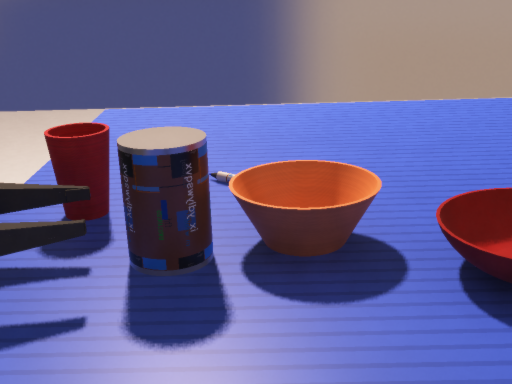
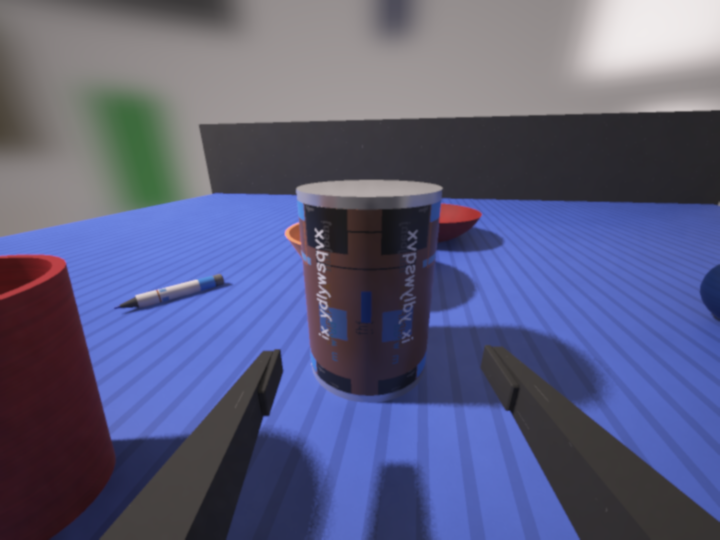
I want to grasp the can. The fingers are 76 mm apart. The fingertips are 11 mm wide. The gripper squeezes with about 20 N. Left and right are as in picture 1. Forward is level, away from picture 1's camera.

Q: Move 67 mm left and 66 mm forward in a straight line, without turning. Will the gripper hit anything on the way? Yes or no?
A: No
